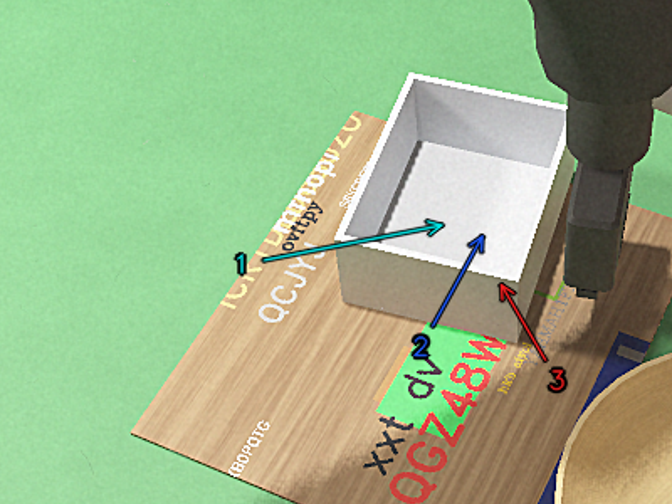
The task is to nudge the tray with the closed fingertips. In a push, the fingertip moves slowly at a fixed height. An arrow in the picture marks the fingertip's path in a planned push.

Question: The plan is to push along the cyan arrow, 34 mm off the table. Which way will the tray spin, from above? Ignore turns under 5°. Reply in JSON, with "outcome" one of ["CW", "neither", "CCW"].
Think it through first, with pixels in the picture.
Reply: The push goes from (263, 260) to (441, 225).
In the picture, it goes mostly right.
The center of mass is at (461, 210). Projected to the push's height, it's at (461, 197).
The push's line passes below the center of mass.
Pushing right, below the center of mass, turns it counterclockwise.
Answer: {"outcome": "CCW"}
